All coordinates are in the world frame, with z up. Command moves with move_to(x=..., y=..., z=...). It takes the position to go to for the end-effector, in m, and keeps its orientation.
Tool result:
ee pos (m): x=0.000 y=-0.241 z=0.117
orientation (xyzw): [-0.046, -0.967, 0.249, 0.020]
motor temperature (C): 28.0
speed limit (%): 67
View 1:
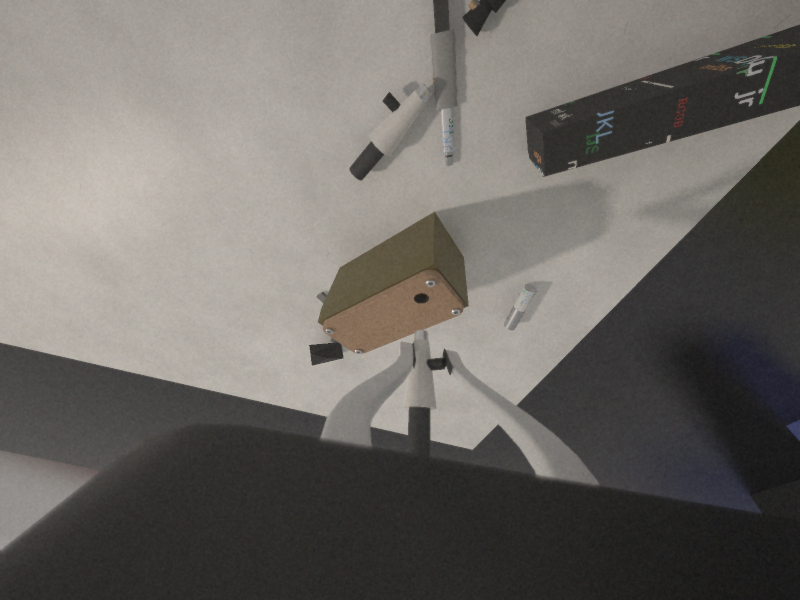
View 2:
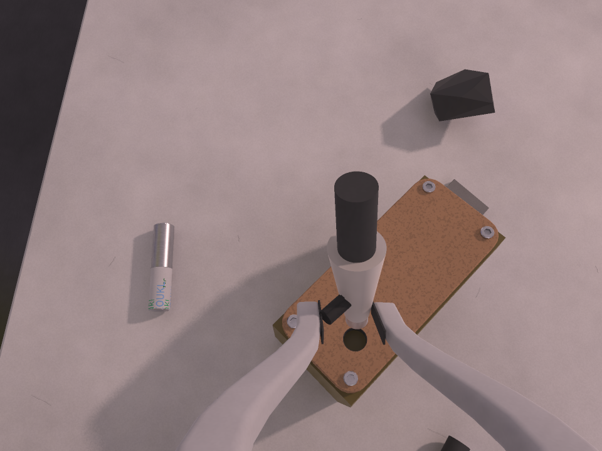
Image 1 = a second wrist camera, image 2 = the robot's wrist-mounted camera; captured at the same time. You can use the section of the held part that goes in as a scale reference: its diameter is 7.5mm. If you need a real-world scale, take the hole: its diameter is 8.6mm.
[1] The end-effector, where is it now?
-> x=0.000 y=-0.241 z=0.117
